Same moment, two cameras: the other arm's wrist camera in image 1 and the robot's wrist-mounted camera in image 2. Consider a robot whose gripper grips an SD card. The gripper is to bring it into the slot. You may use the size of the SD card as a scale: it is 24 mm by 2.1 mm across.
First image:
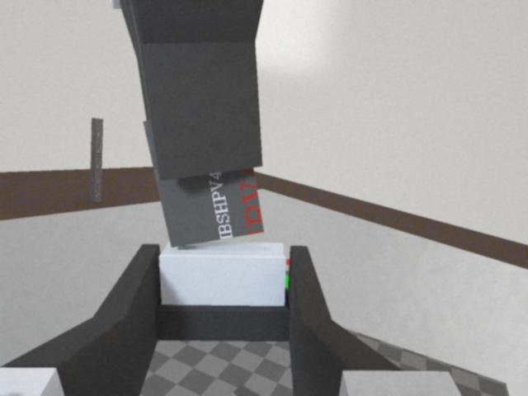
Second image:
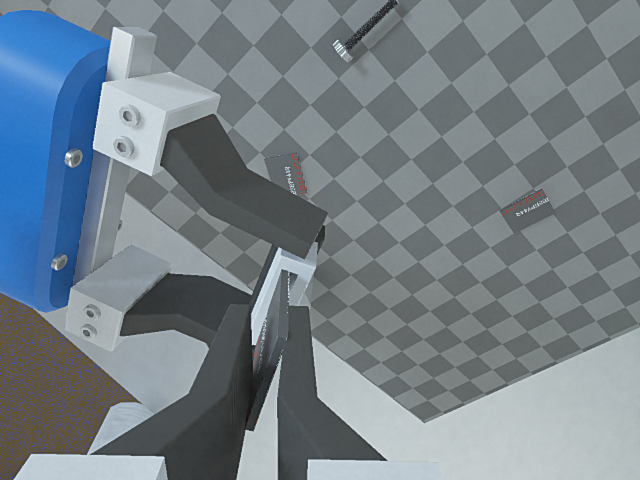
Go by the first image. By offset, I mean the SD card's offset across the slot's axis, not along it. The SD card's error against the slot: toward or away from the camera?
Toward

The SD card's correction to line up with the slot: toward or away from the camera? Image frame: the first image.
Away

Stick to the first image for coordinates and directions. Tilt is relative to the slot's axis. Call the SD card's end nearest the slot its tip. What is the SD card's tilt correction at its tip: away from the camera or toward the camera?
The tip needs 2.4° away from the camera.

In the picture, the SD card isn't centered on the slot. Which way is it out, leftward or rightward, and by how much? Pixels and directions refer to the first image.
Leftward, 1.6 mm

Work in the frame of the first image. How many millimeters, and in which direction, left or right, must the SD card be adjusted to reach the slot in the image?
1.6 mm, right

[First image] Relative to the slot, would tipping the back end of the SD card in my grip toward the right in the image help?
Yes

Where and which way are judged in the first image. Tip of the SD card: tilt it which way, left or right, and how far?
9.7° to the left
